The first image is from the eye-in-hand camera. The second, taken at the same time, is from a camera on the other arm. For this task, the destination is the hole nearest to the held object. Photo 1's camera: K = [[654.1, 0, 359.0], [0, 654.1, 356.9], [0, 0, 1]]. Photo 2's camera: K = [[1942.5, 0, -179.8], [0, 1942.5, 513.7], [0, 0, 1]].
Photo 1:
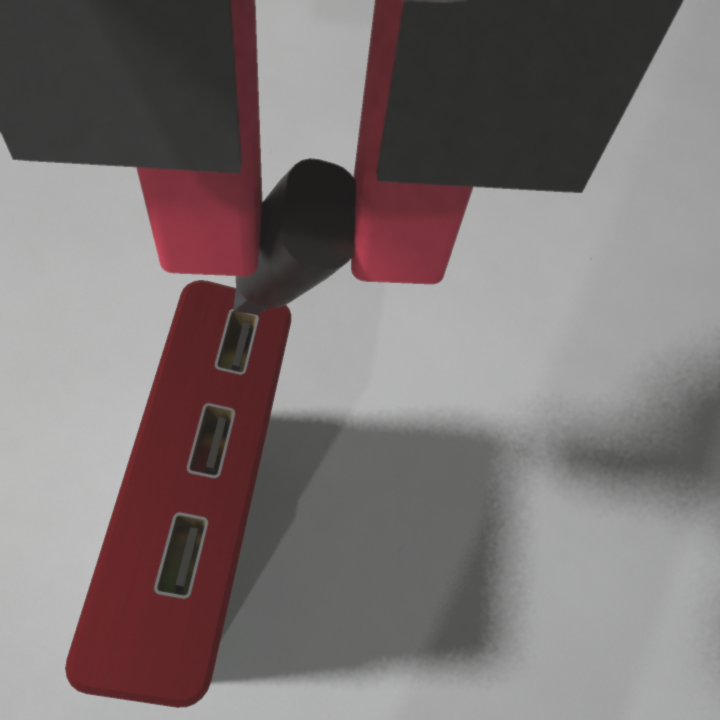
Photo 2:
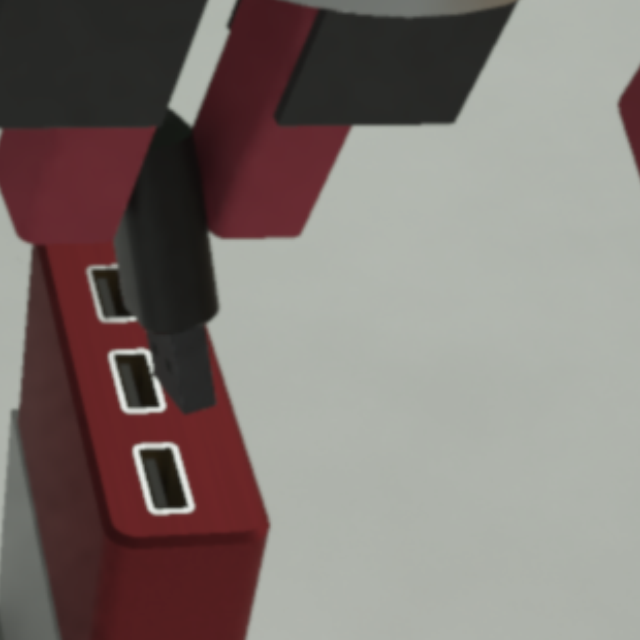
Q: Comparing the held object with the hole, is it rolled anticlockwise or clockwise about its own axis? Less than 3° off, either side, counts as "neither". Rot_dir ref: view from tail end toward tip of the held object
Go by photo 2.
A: anticlockwise

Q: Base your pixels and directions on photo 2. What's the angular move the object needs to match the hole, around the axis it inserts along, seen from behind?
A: 9 degrees clockwise

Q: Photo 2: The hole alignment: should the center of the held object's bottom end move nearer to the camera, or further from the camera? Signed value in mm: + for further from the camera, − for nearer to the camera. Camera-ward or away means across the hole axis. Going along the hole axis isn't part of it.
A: +3.2

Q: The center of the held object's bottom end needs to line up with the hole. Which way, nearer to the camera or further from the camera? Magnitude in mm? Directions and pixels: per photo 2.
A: further, 3.2 mm

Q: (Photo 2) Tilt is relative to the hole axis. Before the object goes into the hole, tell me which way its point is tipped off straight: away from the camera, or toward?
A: Toward

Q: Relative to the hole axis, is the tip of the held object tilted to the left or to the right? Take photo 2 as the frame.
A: right
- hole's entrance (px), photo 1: (237, 341)
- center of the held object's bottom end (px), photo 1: (249, 279)
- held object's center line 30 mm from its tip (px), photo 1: (305, 228)
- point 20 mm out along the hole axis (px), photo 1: (246, 292)
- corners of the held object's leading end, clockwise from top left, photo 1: (240, 244), (265, 249), (258, 315), (232, 311)
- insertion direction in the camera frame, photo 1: [-0.25, 0.39, 0.89]
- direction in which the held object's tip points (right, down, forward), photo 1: [-0.40, 0.12, 0.91]
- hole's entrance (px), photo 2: (163, 478)
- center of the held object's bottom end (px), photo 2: (184, 391)
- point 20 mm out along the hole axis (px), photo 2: (180, 365)
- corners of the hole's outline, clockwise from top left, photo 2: (136, 448), (172, 446), (190, 509), (152, 511)
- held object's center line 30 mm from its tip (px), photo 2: (151, 177)
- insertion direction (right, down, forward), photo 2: [0.01, 0.72, 0.70]
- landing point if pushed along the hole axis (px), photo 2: (168, 495)
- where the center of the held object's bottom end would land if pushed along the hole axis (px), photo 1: (240, 325)

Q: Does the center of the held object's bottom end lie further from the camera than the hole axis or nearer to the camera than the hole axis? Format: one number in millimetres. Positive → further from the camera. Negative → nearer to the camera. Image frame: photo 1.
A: +3.4
